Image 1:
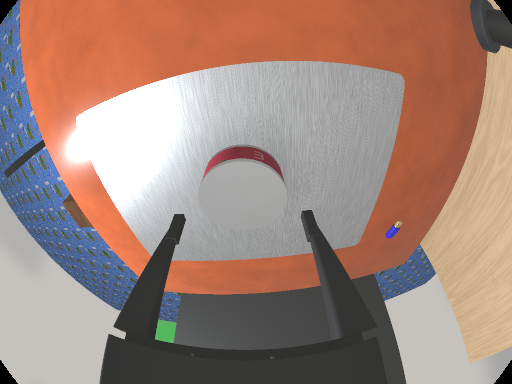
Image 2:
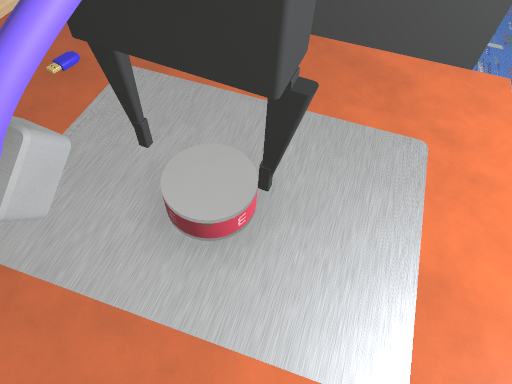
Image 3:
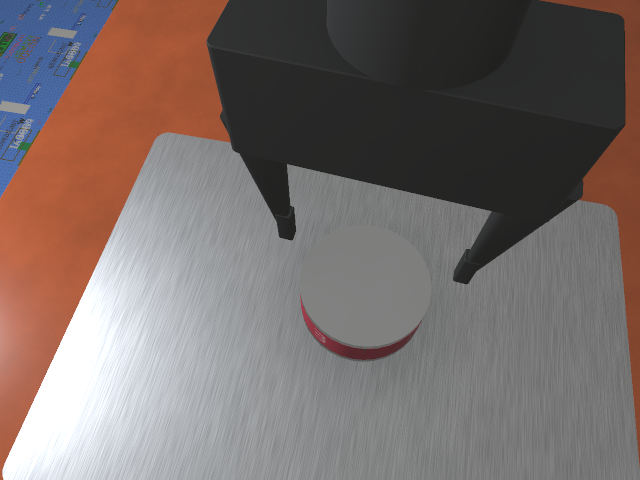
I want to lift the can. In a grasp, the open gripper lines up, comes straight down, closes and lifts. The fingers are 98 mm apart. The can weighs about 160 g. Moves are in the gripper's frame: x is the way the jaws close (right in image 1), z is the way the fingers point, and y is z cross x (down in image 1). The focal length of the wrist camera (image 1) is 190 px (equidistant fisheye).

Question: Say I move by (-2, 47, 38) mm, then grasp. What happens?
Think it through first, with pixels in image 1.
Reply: Open fingertips: (201, 222) and (286, 220)
Their height above the table: 24 mm
Way in: clear.
The fingers overlap it by 11 mm from their tips.
They only catch its edge, so the first finger pushes it aside.
Answer: A finger catches its edge, and pushes it aside.

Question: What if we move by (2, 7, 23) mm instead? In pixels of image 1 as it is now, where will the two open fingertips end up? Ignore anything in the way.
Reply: (194, 205) and (296, 202)

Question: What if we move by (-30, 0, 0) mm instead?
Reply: (155, 216) and (265, 215)

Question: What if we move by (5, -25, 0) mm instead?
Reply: (182, 193) and (311, 189)

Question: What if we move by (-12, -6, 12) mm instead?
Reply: (174, 202) and (285, 199)

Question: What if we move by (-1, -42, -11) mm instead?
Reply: (165, 184) and (311, 179)

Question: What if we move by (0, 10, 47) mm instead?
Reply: (198, 192) and (290, 189)

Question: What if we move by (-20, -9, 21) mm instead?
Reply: (169, 194) and (275, 190)

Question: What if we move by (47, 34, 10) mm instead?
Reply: (242, 233) and (336, 227)
